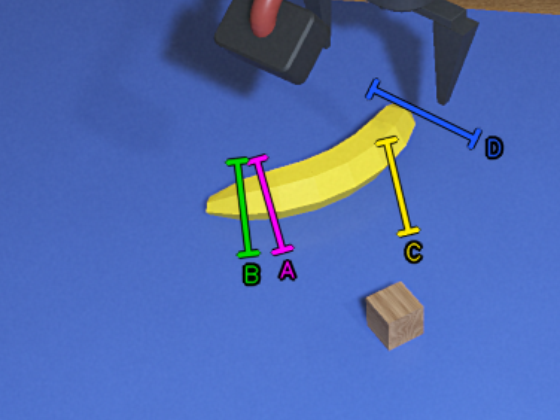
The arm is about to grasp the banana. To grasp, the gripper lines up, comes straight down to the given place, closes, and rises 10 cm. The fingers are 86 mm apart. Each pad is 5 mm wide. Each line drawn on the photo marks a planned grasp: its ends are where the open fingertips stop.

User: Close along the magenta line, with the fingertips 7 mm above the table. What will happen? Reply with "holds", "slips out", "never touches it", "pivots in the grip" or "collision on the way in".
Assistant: holds
